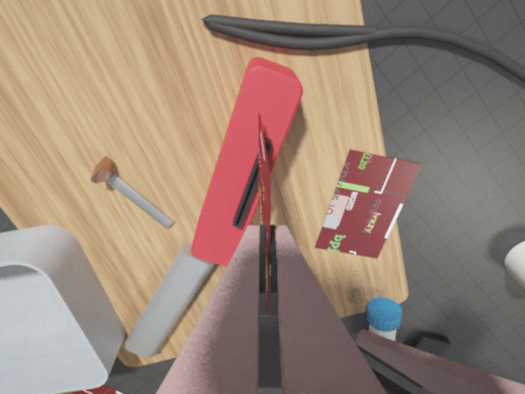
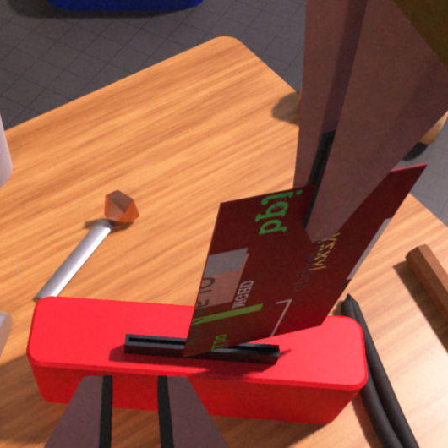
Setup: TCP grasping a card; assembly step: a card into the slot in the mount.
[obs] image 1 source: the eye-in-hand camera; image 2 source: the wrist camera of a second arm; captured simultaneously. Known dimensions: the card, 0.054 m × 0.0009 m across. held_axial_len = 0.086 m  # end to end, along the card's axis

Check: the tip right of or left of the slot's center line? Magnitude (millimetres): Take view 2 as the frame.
Right, 17.4 mm
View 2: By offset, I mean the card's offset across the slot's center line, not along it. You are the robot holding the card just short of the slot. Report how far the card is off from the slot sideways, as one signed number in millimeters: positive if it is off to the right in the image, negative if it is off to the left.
+17.4 mm
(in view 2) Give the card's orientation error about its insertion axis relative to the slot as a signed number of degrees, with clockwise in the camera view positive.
-20°
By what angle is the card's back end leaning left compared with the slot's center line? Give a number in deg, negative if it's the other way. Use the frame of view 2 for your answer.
-2
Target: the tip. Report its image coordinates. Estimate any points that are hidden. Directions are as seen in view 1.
(259, 161)
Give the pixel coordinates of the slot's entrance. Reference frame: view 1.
(251, 187)
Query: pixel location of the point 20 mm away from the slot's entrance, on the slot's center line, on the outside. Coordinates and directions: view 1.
(250, 204)
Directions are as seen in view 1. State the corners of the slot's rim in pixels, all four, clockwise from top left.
(265, 145), (268, 146), (238, 224), (235, 224)
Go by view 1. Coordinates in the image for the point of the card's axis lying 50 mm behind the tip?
(263, 204)
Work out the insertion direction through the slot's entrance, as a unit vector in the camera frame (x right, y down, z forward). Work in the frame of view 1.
[-0.02, -0.47, 0.88]
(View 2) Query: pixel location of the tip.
(252, 340)
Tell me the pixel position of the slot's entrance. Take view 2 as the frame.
(201, 344)
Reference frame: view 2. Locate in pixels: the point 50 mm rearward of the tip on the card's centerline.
(287, 265)
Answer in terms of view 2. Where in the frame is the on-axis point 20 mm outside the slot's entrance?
(207, 318)
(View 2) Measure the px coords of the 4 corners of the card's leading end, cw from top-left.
(185, 354), (316, 324), (317, 326), (186, 356)
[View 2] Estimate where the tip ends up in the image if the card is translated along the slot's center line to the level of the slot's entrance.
(250, 345)
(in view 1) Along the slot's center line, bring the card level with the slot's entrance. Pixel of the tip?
(259, 159)
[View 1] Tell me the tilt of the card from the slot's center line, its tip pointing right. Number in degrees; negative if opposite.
-1
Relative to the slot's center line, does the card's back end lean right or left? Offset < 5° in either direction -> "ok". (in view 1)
ok
